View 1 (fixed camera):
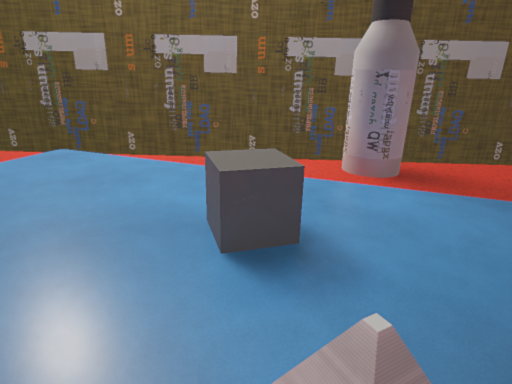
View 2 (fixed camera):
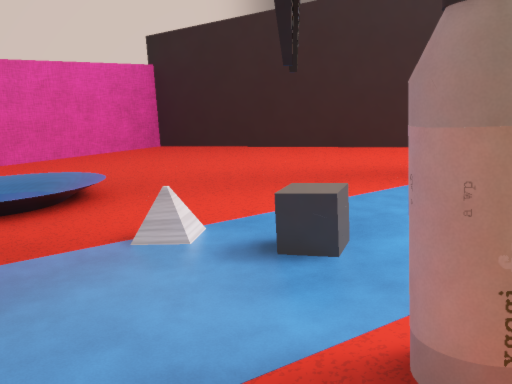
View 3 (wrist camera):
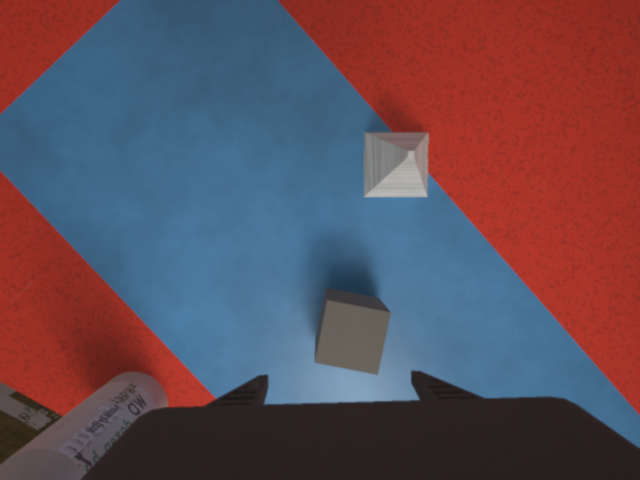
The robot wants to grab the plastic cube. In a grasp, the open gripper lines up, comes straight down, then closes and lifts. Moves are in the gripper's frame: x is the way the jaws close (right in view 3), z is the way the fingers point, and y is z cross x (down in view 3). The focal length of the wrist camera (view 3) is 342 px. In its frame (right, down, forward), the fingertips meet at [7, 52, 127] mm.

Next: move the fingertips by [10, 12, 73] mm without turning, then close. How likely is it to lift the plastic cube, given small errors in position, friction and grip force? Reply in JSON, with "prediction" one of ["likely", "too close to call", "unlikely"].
{"prediction": "too close to call"}

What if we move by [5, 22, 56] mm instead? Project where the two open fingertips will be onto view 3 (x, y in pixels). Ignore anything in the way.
[294, 371] and [393, 369]

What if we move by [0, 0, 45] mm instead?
[281, 339] and [386, 336]

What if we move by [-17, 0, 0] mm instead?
[223, 380] and [366, 376]

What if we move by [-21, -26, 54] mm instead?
[242, 285] and [343, 283]
